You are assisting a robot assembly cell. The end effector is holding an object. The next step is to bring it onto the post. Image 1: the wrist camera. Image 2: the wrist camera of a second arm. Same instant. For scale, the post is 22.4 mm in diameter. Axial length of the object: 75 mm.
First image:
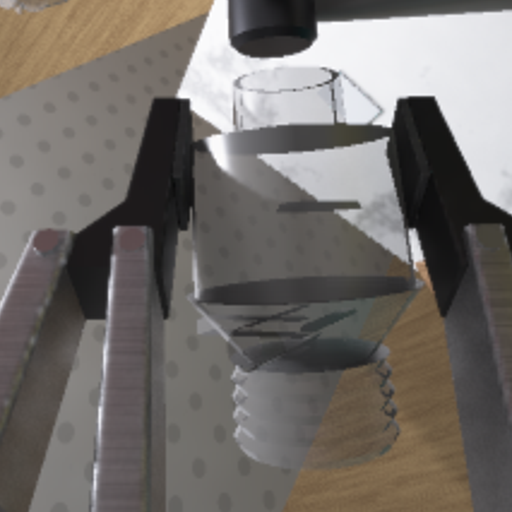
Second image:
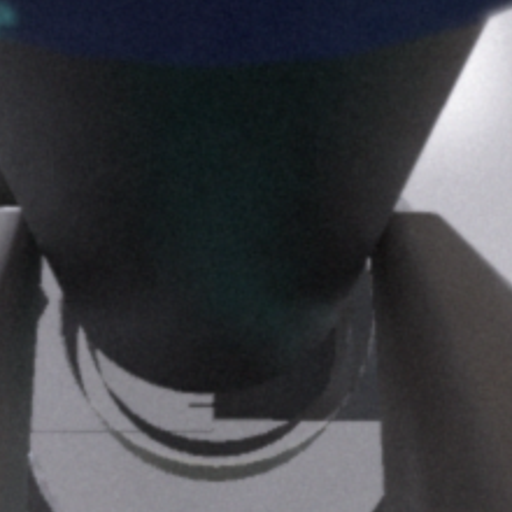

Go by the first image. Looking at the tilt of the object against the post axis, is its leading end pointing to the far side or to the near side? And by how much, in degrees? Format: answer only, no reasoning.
0°
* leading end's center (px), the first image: (285, 80)
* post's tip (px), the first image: (274, 48)
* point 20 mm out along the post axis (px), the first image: (281, 127)
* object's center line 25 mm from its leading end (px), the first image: (294, 185)
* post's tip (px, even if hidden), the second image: (206, 254)
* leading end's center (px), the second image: (217, 305)
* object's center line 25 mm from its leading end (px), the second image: (214, 361)
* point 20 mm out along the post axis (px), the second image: (206, 314)
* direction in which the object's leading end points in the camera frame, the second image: [0.00, -0.26, -0.97]
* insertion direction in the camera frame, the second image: [0.00, -0.26, -0.96]
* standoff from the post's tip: 8.5 mm
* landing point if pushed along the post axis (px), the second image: (218, 278)
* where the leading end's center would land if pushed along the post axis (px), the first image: (282, 47)
